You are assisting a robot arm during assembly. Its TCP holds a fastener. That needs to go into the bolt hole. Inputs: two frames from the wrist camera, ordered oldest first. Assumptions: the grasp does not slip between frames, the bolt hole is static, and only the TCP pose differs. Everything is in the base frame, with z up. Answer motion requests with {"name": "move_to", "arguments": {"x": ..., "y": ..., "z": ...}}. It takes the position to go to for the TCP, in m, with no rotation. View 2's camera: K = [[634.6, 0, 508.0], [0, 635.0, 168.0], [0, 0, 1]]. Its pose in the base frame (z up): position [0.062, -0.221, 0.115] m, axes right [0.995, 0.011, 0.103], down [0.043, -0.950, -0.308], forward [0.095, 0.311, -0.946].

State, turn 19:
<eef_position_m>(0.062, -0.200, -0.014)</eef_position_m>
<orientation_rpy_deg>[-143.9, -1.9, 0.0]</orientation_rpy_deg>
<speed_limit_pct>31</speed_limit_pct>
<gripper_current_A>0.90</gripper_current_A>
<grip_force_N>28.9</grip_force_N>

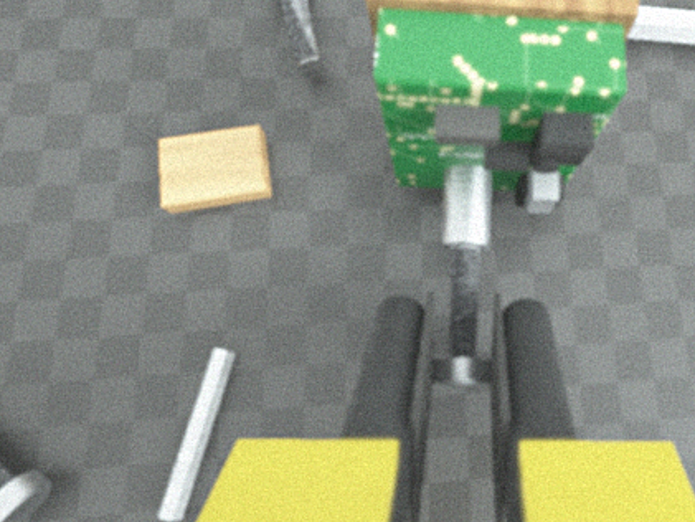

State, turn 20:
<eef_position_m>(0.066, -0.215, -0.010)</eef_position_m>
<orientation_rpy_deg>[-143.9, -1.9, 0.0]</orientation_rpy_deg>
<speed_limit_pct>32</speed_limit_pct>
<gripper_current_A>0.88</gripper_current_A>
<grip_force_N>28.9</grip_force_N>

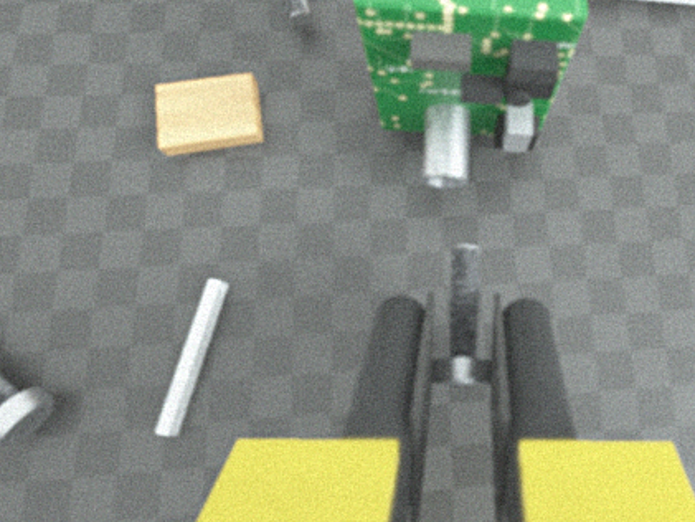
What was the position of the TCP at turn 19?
(0.062, -0.200, -0.014)
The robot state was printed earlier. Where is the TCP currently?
(0.066, -0.215, -0.010)
